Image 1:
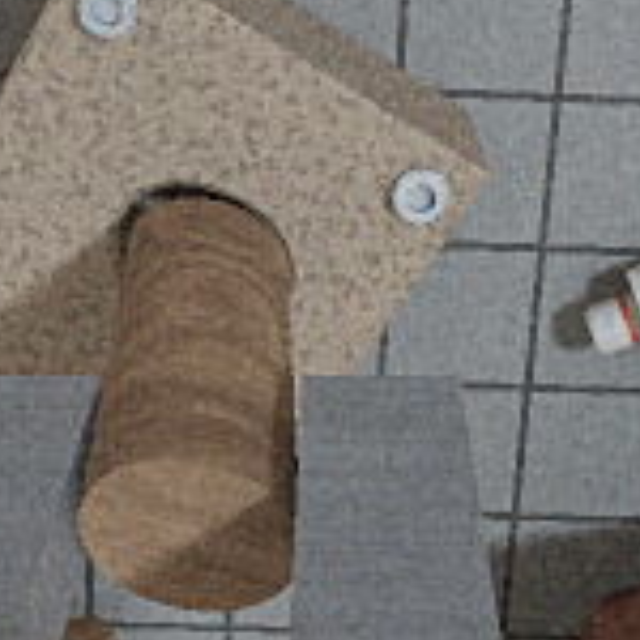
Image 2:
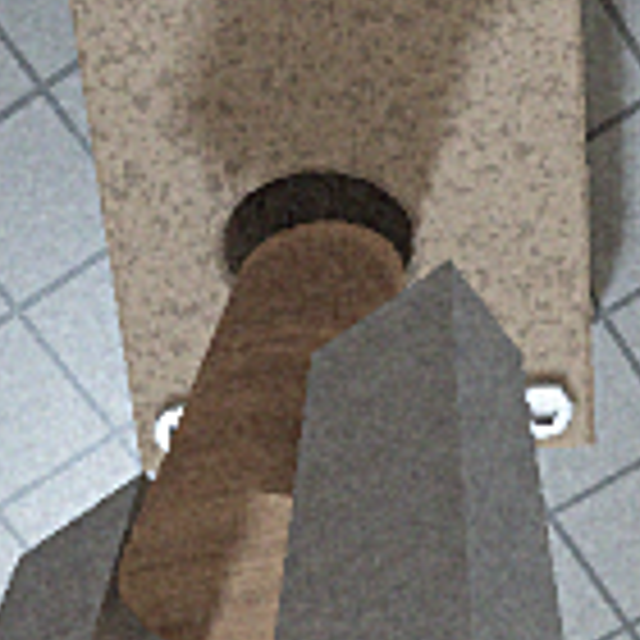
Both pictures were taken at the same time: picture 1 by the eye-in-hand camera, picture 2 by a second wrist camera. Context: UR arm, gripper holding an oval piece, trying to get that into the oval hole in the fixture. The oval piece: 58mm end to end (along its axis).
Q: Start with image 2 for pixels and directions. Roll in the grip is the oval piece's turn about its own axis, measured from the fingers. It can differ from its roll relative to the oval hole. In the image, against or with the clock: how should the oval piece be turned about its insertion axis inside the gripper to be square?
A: against the clock
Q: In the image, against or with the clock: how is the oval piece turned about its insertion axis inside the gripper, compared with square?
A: with the clock
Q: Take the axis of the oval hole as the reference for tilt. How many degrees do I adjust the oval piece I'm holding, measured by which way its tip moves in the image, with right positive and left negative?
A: -2°
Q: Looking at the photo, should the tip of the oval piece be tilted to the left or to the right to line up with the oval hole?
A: To the left.
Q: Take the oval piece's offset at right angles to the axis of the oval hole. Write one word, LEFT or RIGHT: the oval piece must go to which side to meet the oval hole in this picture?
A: LEFT
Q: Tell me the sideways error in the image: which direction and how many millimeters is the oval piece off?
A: Right, 0.9 mm
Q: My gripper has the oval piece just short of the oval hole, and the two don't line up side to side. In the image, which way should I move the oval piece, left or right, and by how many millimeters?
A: Left, 0.9 mm
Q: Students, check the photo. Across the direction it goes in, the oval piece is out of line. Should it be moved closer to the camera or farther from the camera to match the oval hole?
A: Closer
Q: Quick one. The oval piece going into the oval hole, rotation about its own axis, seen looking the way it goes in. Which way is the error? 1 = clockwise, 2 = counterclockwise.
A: 2
